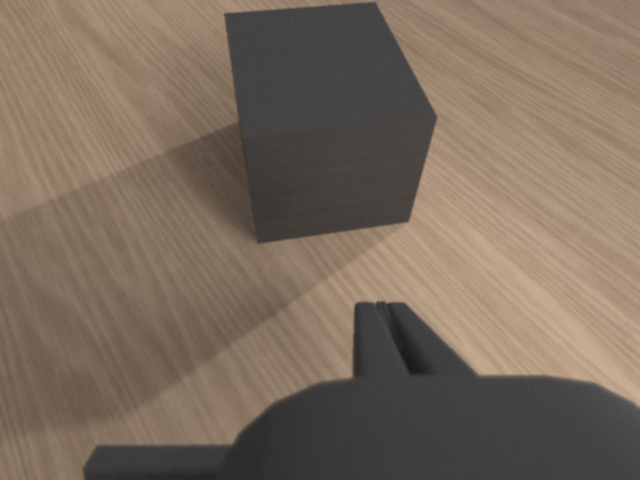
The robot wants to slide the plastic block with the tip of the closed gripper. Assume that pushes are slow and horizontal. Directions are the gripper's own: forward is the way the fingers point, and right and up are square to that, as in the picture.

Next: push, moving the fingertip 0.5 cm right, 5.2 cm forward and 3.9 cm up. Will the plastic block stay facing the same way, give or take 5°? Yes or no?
No

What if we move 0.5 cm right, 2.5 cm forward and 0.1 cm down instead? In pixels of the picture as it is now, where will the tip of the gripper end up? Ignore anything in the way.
(382, 298)

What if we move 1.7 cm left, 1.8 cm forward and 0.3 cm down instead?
(319, 311)
